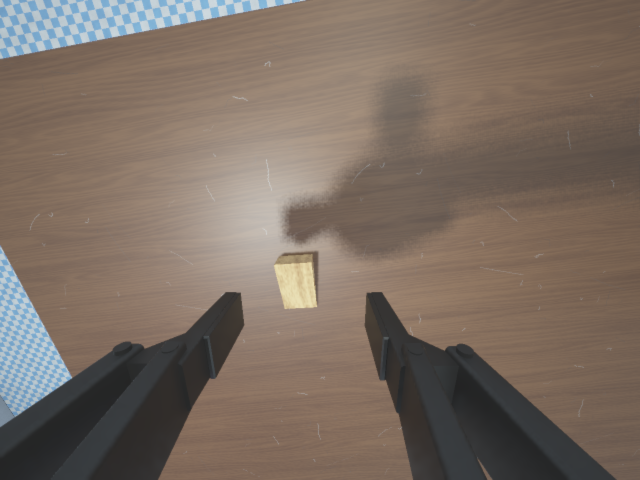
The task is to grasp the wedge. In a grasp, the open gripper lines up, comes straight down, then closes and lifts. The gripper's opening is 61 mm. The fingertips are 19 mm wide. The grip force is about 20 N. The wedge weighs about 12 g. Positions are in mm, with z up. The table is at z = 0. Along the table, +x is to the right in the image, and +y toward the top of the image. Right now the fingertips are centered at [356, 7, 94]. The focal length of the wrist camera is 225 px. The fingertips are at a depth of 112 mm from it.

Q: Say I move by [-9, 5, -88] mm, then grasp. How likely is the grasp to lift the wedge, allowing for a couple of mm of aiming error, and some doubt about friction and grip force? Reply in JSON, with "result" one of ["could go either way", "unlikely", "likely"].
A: {"result": "unlikely"}

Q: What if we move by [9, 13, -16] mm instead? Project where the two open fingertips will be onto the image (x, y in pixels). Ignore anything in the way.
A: [266, 271] and [376, 271]

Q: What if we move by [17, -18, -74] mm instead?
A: [296, 277] and [369, 277]

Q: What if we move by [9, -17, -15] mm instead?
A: [270, 321] and [375, 321]

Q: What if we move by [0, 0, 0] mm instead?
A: [243, 308] and [365, 309]

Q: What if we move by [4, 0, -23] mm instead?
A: [263, 287] and [365, 287]

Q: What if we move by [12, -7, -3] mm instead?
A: [269, 317] and [387, 318]

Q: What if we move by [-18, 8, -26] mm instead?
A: [226, 272] and [328, 272]

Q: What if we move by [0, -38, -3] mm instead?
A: [251, 366] and [360, 366]
